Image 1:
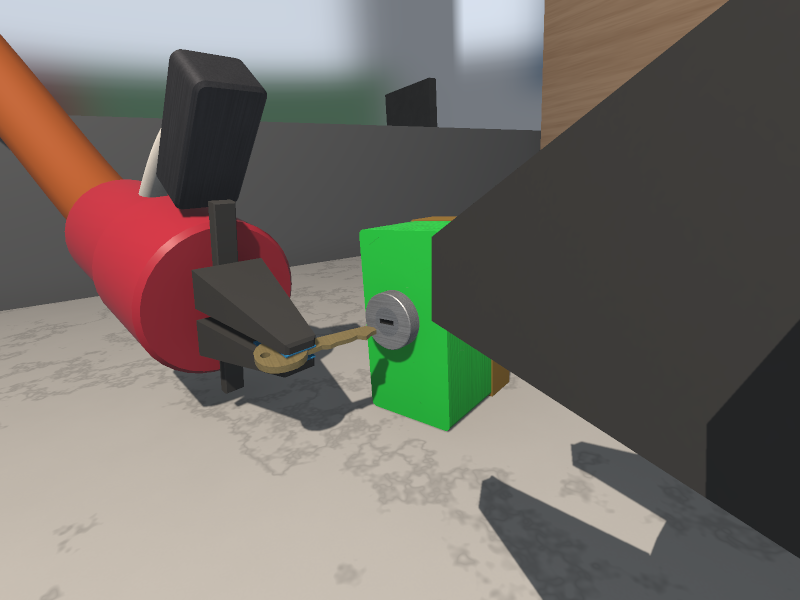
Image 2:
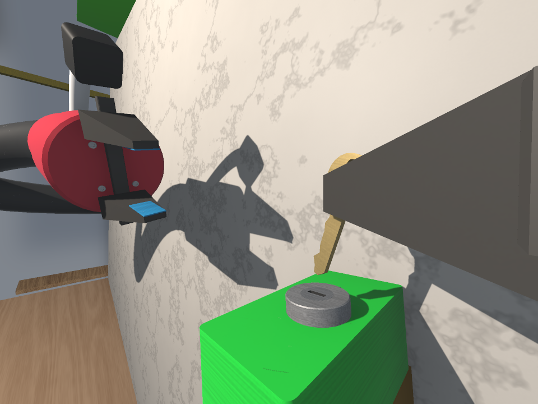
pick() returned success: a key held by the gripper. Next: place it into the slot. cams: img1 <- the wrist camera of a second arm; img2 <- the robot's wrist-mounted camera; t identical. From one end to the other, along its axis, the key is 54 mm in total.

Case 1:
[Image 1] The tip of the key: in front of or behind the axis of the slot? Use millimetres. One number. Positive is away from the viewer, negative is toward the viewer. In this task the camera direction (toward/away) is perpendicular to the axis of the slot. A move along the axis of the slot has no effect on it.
0.6

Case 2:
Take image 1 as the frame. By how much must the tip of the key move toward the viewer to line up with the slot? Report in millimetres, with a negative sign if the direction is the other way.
0.6

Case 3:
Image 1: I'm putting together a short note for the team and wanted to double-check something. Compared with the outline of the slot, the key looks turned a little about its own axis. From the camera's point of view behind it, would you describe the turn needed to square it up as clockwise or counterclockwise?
Counterclockwise

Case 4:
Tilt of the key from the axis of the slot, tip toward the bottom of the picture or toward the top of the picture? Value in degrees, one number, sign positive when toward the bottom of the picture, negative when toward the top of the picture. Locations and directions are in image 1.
9

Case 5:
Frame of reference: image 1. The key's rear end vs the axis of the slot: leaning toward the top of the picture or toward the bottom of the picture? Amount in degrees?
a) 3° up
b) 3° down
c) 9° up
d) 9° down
c

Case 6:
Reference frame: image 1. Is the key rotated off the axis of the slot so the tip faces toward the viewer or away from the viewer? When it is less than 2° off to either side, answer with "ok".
Toward

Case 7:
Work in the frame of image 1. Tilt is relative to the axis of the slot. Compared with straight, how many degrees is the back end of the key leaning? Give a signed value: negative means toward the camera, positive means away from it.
+21°

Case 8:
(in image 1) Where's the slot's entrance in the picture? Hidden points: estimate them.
[386, 322]

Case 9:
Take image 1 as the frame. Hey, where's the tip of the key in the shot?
[375, 330]

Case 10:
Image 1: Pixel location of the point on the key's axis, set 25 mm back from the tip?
[323, 343]

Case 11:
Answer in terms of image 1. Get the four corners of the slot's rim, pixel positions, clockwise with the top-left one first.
[379, 318], [393, 321], [393, 325], [380, 323]

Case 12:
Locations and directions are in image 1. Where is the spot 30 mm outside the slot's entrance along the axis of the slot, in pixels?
[340, 341]

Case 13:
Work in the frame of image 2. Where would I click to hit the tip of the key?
[317, 273]

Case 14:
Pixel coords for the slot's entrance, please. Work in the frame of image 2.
[316, 293]

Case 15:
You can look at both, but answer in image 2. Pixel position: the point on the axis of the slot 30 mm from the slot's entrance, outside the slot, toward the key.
[312, 225]

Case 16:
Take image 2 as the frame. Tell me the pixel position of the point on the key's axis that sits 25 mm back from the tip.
[334, 222]

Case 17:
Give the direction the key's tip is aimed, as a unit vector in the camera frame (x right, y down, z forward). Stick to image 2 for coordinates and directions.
[-0.24, 0.94, 0.24]

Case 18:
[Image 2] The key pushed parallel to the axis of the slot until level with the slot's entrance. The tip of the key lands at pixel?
[318, 292]

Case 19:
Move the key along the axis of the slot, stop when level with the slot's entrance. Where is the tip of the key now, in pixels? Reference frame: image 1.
[387, 325]

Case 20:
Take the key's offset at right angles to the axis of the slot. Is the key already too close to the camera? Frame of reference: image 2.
No

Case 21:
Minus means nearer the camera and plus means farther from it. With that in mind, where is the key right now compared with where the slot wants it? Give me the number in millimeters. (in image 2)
+1.5 mm
